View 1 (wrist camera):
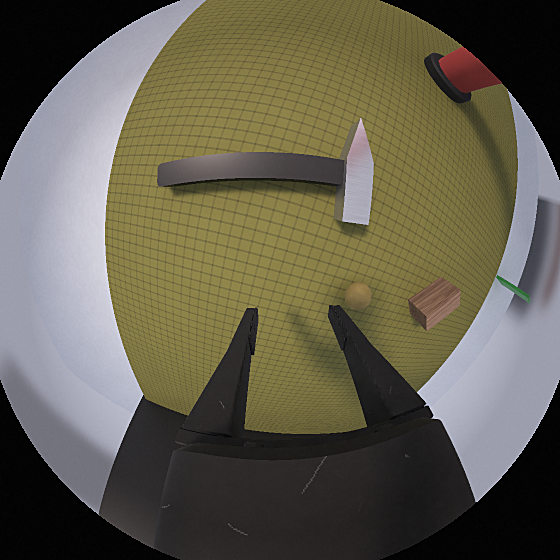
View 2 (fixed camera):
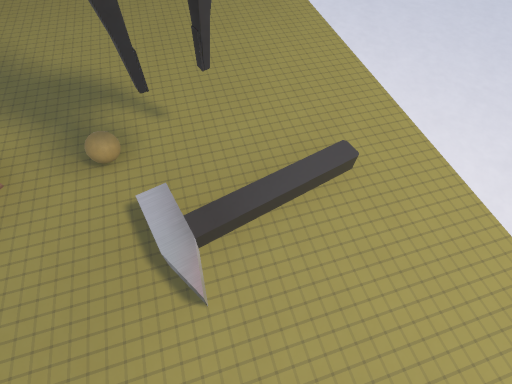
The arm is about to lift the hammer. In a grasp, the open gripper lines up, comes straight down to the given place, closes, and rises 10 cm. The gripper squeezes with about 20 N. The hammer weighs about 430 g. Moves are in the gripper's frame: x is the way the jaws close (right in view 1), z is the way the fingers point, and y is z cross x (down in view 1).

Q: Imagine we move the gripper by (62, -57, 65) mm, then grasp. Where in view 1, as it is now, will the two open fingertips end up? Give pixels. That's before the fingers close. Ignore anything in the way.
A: (329, 216) and (374, 219)

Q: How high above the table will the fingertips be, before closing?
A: 8 mm

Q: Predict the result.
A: It's held firmly, and lifts cleanly.

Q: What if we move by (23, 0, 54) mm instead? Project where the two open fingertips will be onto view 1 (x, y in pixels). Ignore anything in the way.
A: (287, 279) and (336, 278)

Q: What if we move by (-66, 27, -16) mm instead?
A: (173, 353) and (232, 358)

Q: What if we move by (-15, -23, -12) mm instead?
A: (226, 291) and (311, 289)

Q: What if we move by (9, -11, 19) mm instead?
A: (272, 285) and (335, 284)

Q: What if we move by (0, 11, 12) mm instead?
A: (260, 316) and (322, 314)

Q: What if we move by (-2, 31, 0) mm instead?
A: (259, 347) and (320, 344)

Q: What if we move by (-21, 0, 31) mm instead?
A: (235, 292) and (293, 291)
